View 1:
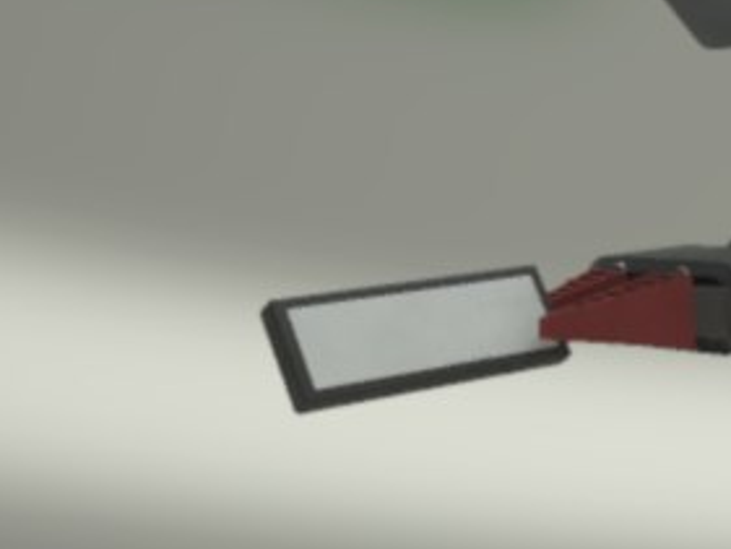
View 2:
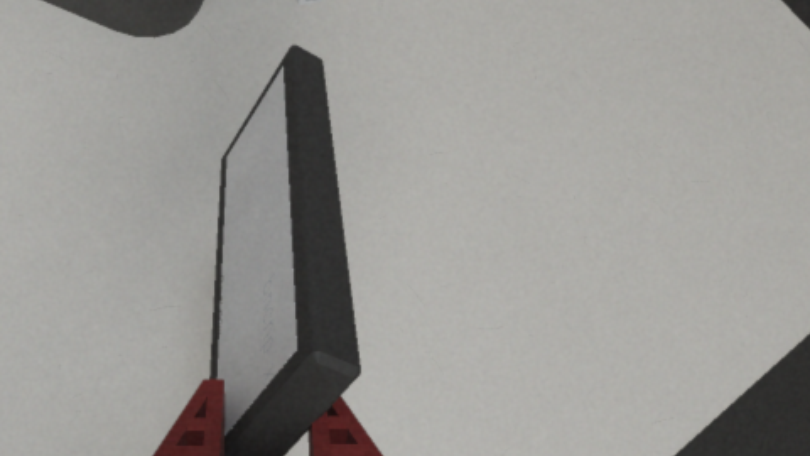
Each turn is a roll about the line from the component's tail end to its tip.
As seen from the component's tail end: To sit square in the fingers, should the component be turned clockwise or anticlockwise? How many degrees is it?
30° anticlockwise

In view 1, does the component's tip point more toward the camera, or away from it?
Toward

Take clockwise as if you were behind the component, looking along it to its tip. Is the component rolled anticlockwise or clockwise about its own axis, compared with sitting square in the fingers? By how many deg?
30° clockwise

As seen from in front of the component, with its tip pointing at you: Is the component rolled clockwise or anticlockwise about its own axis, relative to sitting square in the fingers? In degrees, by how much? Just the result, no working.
30° anticlockwise
